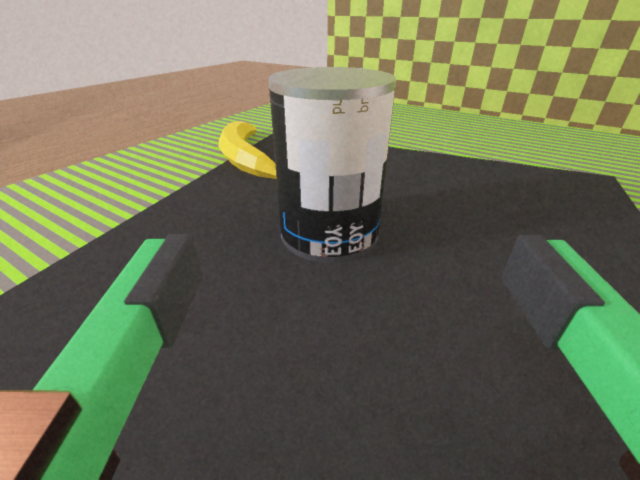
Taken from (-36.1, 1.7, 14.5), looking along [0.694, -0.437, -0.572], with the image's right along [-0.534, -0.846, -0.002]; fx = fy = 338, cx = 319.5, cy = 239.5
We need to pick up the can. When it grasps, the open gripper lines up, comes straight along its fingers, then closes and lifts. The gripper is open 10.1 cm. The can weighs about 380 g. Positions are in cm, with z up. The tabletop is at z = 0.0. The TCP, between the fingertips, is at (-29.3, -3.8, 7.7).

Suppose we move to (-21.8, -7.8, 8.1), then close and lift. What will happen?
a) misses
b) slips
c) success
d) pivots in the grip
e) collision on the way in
a

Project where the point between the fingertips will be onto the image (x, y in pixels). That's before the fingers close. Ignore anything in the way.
(329, 151)

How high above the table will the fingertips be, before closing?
8.1 cm
